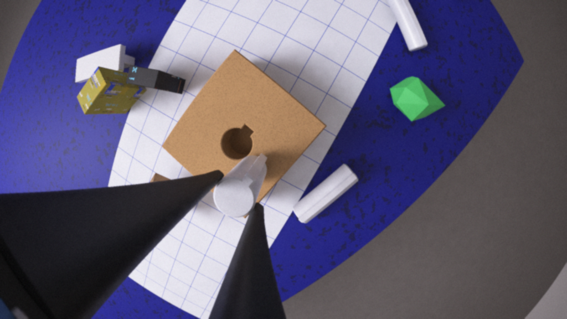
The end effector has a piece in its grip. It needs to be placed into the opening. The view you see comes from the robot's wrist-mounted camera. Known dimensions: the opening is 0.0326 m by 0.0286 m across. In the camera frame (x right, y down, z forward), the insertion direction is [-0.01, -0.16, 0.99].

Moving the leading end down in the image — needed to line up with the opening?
No

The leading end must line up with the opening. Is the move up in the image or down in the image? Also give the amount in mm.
Up, 22 mm

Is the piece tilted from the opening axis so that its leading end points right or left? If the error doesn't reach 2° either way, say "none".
none

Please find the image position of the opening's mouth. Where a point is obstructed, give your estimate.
[236, 143]

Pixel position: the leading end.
[252, 169]

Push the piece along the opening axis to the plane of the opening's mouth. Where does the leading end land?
[253, 168]

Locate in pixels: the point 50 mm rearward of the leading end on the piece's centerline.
[242, 184]

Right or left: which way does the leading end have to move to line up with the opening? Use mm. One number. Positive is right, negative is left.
-14

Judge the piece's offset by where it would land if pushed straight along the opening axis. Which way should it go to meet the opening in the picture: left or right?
Left

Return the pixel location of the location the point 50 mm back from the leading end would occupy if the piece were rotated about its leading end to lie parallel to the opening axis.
[242, 184]
